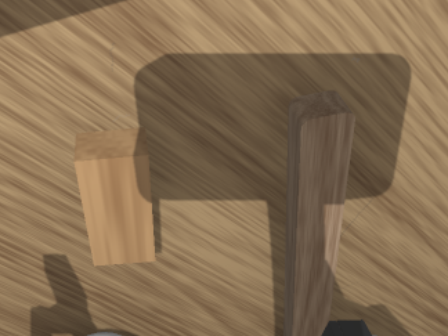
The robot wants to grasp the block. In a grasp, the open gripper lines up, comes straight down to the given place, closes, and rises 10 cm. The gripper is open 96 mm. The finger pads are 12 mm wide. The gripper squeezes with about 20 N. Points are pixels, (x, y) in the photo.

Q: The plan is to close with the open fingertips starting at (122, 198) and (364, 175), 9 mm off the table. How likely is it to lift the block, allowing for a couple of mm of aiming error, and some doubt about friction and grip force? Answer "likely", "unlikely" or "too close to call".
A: unlikely
